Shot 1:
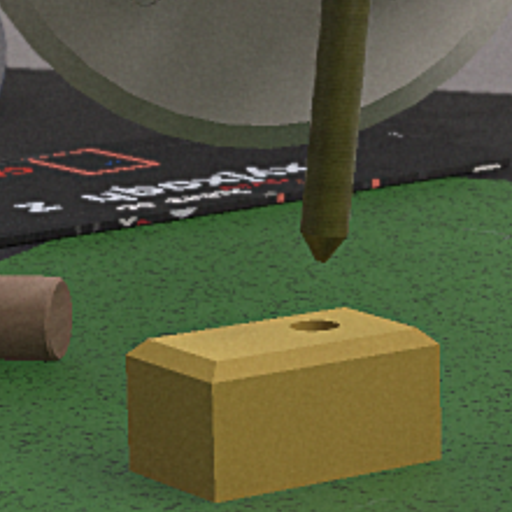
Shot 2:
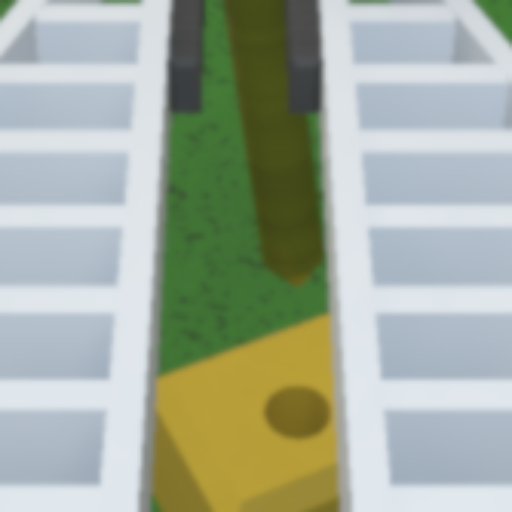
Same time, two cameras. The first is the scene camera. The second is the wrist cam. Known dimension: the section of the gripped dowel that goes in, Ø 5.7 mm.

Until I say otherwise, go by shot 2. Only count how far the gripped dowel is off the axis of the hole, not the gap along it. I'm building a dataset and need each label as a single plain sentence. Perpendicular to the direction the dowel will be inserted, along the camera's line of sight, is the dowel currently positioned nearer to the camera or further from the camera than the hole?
It is positioned further from the camera.

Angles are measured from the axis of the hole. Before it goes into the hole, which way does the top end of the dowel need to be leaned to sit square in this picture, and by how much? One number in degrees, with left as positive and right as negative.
-7°

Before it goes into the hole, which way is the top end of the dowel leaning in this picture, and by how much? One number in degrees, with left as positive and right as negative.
7°

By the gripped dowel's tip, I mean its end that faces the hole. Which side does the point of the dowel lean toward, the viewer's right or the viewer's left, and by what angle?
The viewer's right, 7°
